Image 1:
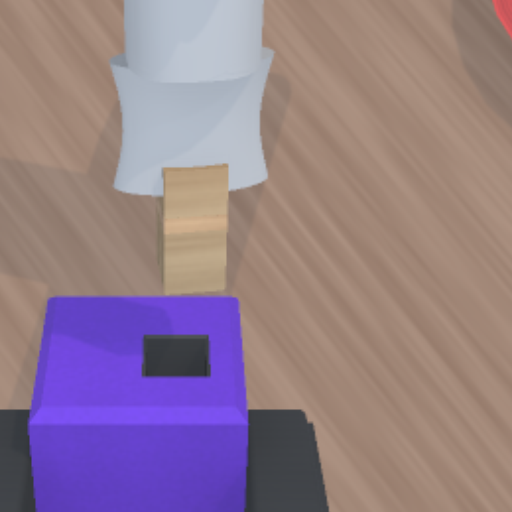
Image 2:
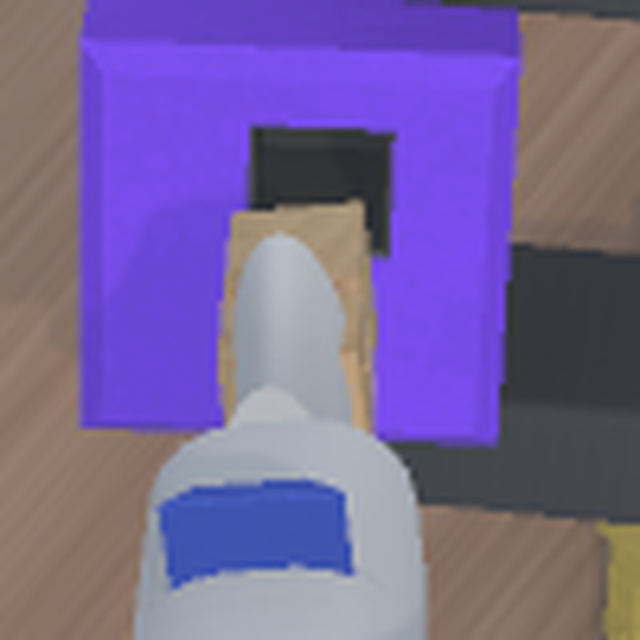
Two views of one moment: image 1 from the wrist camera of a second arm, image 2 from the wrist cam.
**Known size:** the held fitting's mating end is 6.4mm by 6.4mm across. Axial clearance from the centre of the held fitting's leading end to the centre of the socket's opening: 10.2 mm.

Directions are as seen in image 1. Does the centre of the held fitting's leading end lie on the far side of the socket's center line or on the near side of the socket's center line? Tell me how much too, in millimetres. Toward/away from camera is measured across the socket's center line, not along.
Far side, 1 mm
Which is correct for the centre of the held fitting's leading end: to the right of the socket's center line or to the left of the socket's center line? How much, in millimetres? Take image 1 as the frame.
Right, 1 mm
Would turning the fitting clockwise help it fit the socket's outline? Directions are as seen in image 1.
Yes.
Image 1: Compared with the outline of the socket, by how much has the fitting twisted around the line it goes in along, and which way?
Anticlockwise, 8°.
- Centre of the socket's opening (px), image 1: (176, 355)
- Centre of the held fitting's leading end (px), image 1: (190, 276)
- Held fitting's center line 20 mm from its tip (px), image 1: (191, 106)
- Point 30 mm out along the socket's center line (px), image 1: (176, 110)
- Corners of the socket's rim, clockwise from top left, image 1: (146, 336), (205, 336), (207, 374), (145, 374)
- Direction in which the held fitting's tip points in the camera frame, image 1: [0.00, 0.84, 0.55]
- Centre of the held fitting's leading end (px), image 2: (304, 262)
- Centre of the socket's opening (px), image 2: (319, 192)
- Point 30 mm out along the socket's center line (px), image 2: (302, 508)
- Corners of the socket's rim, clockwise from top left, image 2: (256, 131), (387, 136), (382, 252), (253, 247)
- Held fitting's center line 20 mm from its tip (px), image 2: (291, 481)
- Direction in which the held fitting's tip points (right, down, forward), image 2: [0.04, -0.45, 0.89]
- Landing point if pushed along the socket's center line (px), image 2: (310, 166)
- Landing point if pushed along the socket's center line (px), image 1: (189, 351)
